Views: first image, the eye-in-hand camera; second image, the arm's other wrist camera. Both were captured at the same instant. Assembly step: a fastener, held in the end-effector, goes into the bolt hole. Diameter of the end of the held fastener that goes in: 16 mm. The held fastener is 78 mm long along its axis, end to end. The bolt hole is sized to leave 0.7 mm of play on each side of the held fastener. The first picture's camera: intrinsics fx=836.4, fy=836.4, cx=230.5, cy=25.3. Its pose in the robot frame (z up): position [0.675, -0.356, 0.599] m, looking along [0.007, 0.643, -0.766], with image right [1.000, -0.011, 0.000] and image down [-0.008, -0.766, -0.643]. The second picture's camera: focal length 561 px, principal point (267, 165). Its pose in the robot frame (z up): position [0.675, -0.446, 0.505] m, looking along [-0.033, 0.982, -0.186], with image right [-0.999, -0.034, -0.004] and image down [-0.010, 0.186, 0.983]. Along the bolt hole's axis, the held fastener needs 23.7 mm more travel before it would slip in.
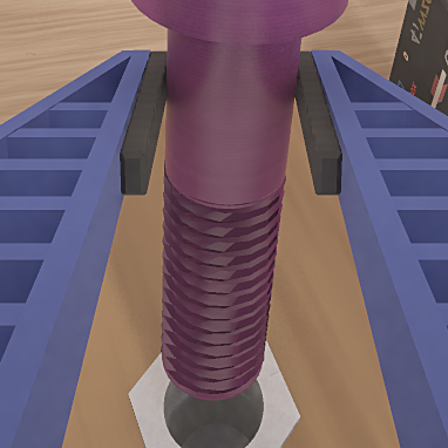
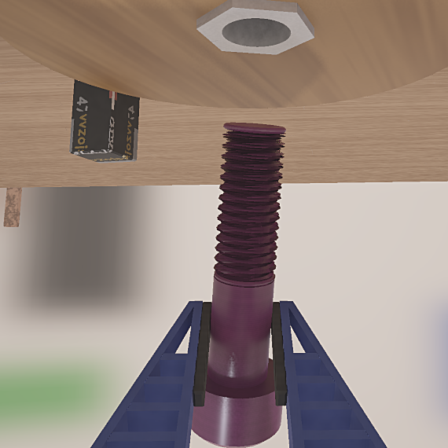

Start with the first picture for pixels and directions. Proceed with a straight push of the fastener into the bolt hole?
Not yet. Tilt the fastener's back end 4° to the left and 18° nearer to the camera, pivoting on its leading end. Then guide it straight in.
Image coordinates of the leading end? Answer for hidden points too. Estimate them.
(212, 356)
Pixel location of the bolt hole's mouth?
(213, 404)
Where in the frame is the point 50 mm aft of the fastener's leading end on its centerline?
(230, 88)
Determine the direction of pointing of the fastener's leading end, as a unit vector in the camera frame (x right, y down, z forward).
[-0.06, 0.85, 0.52]
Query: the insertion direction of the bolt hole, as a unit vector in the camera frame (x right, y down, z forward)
[0.00, 0.64, 0.77]
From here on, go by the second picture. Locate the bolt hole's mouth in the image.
(256, 33)
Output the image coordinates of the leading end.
(254, 125)
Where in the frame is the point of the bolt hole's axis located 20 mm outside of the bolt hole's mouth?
(255, 110)
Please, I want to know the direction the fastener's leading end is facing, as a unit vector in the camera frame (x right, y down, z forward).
[0.07, -0.99, -0.13]
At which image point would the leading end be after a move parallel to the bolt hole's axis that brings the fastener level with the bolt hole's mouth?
(255, 33)
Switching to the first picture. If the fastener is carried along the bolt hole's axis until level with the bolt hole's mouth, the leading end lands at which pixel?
(214, 402)
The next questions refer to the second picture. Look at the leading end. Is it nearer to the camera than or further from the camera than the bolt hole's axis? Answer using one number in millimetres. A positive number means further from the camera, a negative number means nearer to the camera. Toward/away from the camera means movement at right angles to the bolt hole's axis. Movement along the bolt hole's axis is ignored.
0.3
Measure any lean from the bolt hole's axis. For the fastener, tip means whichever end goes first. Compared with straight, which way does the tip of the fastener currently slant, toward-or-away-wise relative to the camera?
Toward the camera
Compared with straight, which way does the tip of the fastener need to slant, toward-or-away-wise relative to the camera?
Away from the camera
